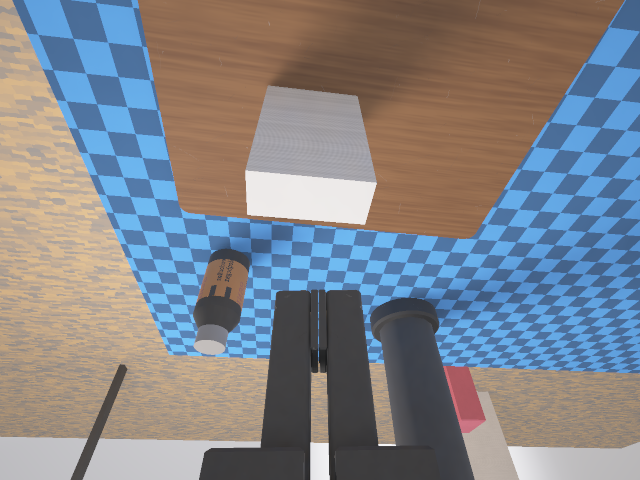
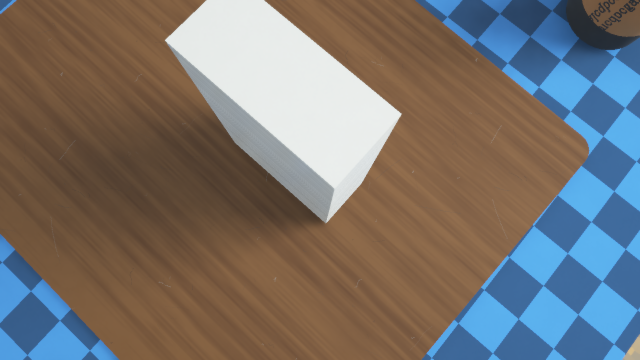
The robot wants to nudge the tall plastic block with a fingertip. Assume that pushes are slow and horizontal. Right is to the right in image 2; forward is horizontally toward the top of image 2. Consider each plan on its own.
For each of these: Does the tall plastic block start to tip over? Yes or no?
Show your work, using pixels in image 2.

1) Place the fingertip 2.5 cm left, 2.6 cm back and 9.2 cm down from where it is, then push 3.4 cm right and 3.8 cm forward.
Center of mass: [292, 132]
Path: [167, 203] to [278, 88]
The push is 9.3 cm up, and the edge of the base is 1.5 cm past the center of mass.
Tipping takes table friction over about 0.2, and most tables have more.
Answer: Yes

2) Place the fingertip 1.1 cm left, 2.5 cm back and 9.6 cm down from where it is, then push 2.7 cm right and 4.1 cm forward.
Center of mass: [292, 132]
Path: [216, 203] to [301, 82]
The push is 8.9 cm up, and the edge of the base is 1.6 cm past the center of mass.
Tipping takes table friction over about 0.2, and most tables have more.
Answer: Yes
